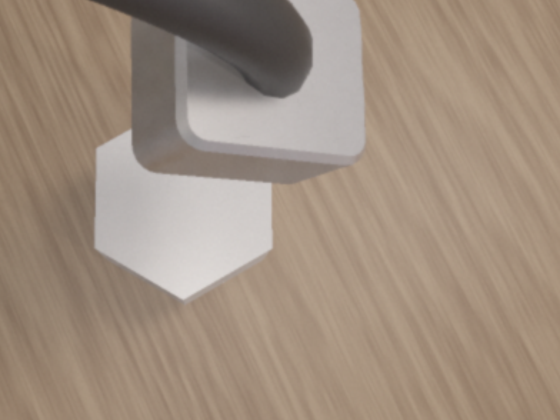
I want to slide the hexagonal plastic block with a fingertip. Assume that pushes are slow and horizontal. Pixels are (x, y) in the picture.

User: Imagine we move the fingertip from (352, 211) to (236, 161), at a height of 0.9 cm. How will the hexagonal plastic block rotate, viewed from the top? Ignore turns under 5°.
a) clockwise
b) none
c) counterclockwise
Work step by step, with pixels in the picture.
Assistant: In the picture, it goes mostly left.
The center of mass is at (184, 207).
The push's line passes above the center of mass.
Pushing left, above the center of mass, turns it counterclockwise.
Answer: c
